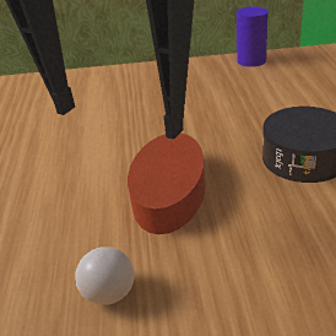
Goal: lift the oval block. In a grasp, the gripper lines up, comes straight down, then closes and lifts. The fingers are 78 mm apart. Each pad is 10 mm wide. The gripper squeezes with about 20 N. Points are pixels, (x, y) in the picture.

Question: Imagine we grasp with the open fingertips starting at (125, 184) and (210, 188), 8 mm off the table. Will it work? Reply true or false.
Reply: true
